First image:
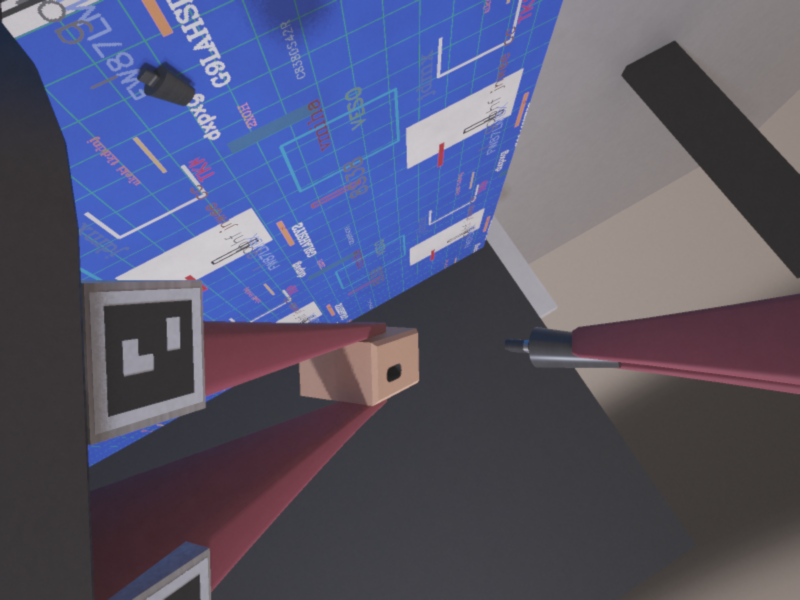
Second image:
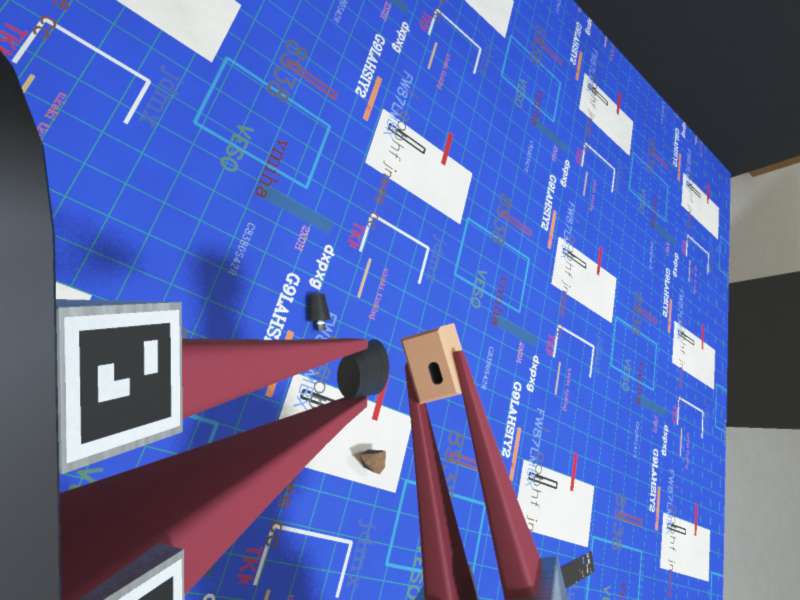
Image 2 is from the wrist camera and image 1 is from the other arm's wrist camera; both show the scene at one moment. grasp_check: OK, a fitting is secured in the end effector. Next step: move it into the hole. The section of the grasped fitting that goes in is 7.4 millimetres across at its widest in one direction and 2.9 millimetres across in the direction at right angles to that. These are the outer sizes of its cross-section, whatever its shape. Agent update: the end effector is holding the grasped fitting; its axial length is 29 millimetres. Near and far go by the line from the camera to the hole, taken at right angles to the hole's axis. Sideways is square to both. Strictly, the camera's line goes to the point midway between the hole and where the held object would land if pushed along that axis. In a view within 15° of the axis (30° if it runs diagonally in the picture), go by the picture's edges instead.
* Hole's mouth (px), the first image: [394, 372]
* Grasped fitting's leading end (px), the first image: [508, 345]
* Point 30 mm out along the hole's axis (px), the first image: [494, 383]
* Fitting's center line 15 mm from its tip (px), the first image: [564, 349]
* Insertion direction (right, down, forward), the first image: [-0.88, -0.02, 0.48]
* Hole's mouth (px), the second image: [435, 373]
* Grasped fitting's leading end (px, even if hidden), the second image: [382, 363]
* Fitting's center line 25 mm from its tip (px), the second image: [353, 375]
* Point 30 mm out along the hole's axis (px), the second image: [413, 386]
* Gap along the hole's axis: 30.8 mm
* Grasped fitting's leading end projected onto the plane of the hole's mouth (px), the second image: [408, 353]
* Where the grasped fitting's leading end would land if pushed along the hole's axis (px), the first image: [409, 338]

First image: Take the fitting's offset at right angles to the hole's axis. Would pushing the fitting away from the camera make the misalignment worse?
Yes

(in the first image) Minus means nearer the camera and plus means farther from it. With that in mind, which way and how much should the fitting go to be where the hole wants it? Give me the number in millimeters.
-8.0 mm

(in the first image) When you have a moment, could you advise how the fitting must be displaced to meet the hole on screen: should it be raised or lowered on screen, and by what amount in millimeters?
Lowered, 10.4 mm

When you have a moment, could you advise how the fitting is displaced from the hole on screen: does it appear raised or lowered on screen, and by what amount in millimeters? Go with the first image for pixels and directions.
Raised, 10.4 mm

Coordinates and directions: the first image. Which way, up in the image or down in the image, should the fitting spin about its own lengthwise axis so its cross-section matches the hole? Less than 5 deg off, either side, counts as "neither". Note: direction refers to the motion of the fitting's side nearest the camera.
Down

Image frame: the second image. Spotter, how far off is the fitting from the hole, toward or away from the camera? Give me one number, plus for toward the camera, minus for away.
-6.6 mm
